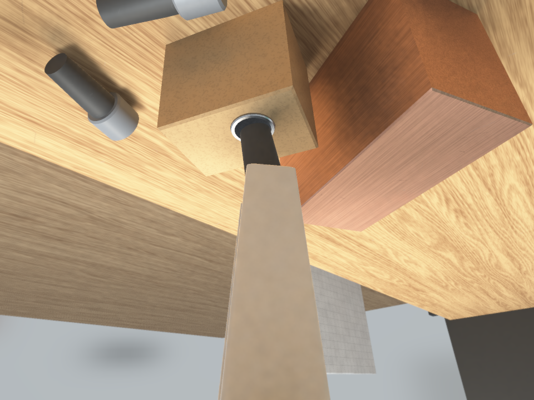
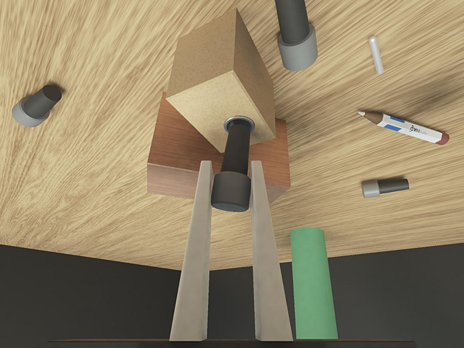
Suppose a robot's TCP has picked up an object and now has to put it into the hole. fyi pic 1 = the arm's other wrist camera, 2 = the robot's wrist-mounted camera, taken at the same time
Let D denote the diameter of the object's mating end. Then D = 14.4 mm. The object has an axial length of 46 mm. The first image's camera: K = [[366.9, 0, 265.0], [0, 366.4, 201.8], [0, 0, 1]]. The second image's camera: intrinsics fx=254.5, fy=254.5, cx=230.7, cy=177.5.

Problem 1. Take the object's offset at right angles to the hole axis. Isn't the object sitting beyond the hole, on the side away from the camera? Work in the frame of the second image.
Yes
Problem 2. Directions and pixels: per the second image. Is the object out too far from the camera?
Yes
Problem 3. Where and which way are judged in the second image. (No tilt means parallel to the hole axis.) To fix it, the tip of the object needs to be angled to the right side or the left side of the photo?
It needs to be angled to the left side.
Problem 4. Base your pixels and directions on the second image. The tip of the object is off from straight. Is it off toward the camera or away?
toward
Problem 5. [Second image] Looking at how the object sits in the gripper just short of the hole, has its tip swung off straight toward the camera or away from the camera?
Its tip has swung 8° toward the camera.
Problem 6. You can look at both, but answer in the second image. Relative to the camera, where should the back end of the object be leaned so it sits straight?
Toward the camera
